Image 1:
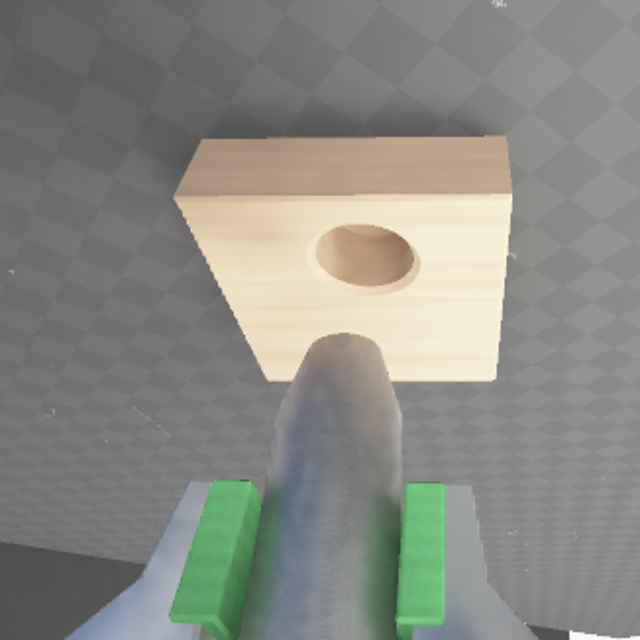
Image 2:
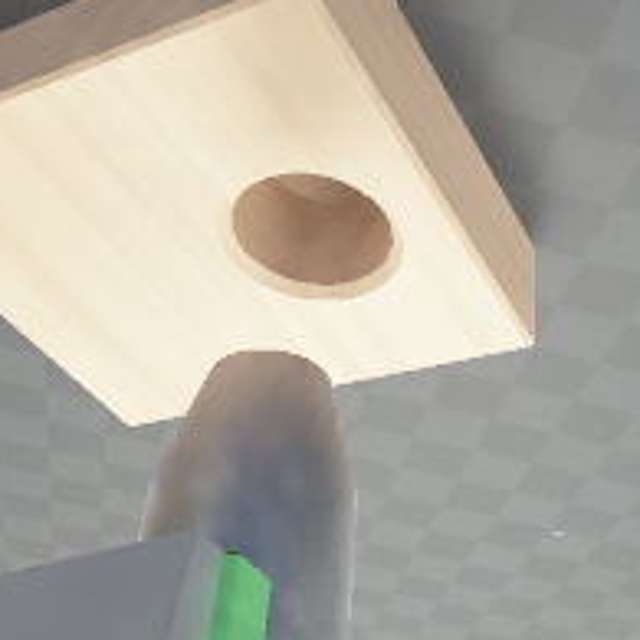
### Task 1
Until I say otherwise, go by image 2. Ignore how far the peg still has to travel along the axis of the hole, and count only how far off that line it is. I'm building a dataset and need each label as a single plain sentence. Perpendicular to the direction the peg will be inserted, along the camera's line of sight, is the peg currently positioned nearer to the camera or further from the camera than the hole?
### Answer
It is positioned nearer to the camera.

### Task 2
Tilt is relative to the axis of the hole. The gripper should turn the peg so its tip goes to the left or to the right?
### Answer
So the tip goes to the right.
